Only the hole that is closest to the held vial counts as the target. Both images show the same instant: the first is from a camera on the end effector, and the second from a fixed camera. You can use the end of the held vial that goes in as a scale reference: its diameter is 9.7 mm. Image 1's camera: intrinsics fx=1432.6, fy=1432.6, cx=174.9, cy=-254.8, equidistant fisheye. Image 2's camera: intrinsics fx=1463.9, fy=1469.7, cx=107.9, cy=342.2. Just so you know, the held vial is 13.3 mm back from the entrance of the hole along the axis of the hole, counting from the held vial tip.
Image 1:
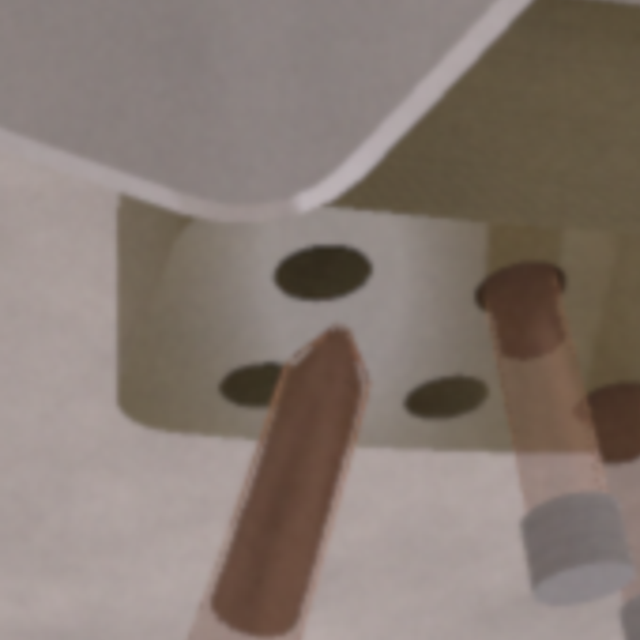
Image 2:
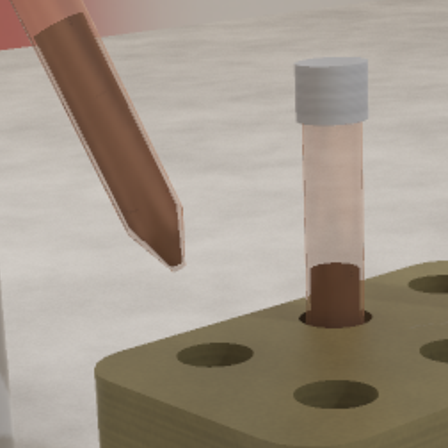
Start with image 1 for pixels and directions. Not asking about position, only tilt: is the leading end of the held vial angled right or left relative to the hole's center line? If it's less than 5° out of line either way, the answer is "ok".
Right
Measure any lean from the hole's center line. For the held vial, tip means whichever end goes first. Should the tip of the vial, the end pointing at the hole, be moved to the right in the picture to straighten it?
No
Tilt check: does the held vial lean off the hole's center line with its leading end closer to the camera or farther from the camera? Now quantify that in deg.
Farther, 17°
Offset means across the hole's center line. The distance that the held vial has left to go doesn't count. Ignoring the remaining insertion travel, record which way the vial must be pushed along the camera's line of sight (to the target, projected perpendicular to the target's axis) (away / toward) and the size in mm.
Away, 6.6 mm
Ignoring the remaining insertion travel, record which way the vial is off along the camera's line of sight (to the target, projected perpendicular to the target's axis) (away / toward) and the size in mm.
Toward, 6.6 mm
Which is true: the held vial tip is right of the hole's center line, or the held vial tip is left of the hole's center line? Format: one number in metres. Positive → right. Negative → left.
0.0013
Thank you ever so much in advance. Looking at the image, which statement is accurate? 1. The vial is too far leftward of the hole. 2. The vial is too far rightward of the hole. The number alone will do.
2
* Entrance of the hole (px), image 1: [322, 273]
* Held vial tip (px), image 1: [340, 330]
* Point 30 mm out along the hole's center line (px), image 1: [346, 484]
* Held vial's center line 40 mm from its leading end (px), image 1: [260, 592]
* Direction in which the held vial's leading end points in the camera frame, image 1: [0.27, -0.29, 0.92]
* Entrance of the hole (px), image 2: [214, 354]
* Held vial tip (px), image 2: [178, 268]
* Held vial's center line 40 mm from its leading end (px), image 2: [65, 39]
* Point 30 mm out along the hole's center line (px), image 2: [206, 167]
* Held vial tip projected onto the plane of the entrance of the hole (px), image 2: [182, 347]
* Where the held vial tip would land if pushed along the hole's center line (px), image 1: [329, 240]
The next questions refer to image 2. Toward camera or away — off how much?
4.4 mm away from the camera.
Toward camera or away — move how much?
4.4 mm toward the camera.
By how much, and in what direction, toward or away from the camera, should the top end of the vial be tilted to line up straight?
5° away from the camera
